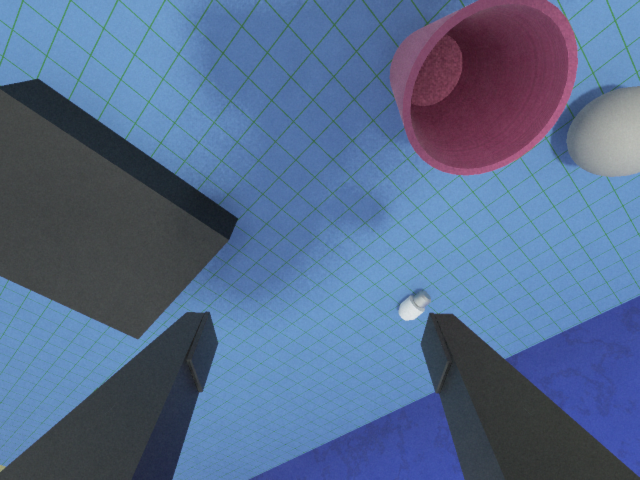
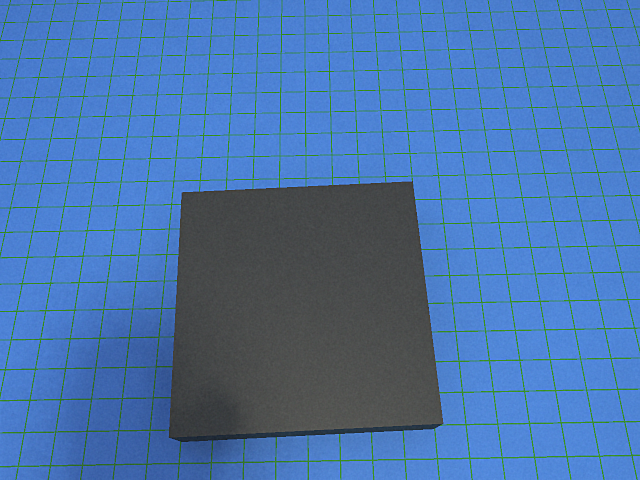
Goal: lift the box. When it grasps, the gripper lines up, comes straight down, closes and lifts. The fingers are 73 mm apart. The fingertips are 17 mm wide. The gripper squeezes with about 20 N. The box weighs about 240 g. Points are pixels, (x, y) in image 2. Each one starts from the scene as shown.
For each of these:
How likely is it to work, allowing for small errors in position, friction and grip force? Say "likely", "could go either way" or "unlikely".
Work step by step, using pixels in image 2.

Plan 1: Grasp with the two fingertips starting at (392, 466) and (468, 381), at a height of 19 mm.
Way in: clear.
The fingers overlap it by 15 mm from their tips.
They meet a corner or a slope.
That's too steep for friction to hold.
Answer: unlikely

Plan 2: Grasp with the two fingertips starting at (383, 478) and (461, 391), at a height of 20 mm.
Way in: clear.
The fingers overlap it by 14 mm from their tips.
They meet a corner or a slope.
That's too steep for friction to hold.
Answer: unlikely
